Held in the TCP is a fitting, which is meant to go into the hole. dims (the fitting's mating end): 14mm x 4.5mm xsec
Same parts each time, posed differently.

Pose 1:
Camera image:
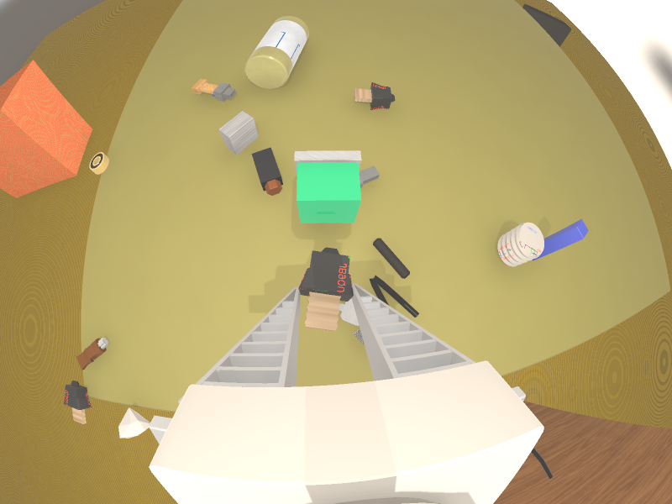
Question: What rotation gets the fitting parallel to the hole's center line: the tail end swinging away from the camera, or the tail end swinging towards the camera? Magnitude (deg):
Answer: Away, 4°

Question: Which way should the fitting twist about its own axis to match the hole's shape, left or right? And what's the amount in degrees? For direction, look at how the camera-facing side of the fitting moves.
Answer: Left, 3°

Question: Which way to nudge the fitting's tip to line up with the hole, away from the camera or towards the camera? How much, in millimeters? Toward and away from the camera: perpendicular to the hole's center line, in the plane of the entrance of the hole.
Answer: Towards, 0.3 mm
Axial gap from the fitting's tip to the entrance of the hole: 26.4 mm

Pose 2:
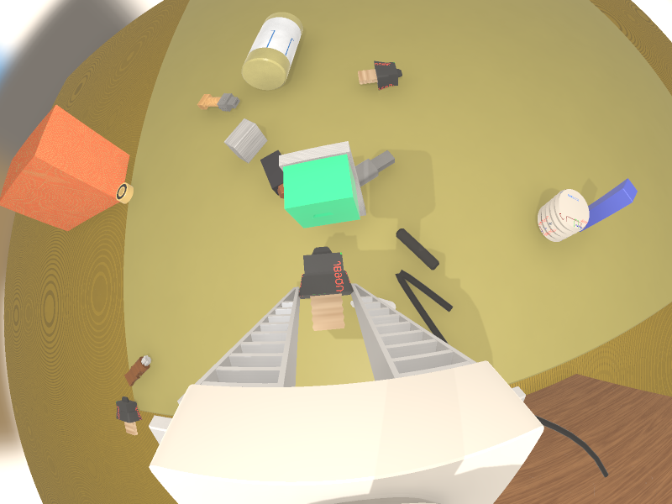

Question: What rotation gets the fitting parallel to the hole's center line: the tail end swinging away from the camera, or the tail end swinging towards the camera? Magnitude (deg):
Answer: 0°

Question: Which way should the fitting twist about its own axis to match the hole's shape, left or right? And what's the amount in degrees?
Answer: Left, 14°

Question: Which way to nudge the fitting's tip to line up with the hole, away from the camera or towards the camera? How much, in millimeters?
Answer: Towards, 10.5 mm
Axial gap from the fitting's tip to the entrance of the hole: 19.0 mm
